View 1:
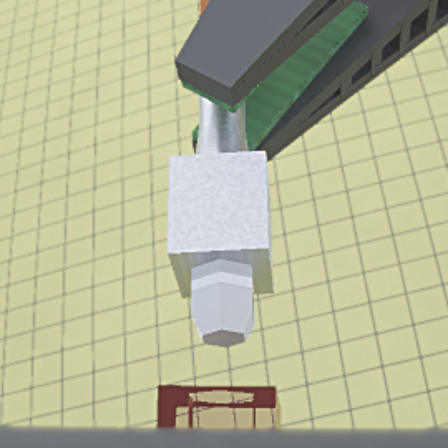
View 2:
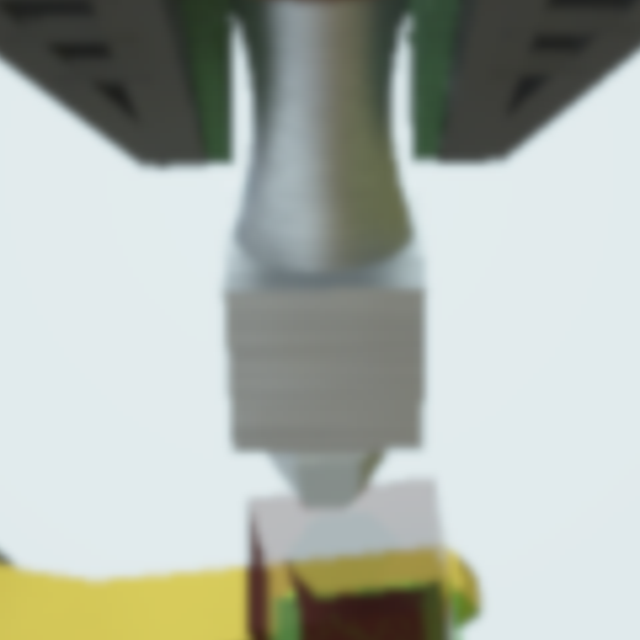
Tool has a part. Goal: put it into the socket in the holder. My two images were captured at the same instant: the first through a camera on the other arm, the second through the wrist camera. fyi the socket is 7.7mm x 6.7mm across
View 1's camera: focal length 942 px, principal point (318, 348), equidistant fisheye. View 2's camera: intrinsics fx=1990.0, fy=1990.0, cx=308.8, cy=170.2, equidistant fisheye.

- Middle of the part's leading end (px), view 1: (223, 338)
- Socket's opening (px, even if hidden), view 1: (222, 397)
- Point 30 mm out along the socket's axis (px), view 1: (230, 136)
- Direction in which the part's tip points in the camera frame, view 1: [0.05, 0.93, -0.37]
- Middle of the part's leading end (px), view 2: (328, 485)
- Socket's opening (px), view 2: (342, 551)
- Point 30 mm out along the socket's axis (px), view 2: (262, 191)
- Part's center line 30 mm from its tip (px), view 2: (321, 76)
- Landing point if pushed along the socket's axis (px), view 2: (342, 550)
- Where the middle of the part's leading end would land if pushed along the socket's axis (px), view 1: (222, 397)
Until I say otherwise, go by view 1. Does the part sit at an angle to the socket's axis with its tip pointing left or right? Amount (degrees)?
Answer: Right, 2 deg
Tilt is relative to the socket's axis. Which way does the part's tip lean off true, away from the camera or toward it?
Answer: Toward
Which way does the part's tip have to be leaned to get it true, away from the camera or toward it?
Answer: Away
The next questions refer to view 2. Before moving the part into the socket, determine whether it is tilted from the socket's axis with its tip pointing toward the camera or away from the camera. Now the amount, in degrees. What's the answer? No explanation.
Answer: Toward, 2 deg
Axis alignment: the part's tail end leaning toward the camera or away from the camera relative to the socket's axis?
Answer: Away
